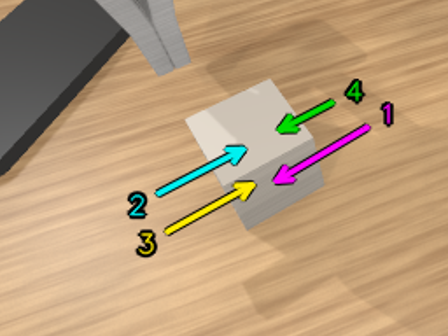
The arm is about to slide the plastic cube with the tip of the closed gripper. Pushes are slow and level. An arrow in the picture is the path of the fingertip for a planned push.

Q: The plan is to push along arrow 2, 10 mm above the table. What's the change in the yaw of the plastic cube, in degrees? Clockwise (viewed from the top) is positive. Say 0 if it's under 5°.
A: 19
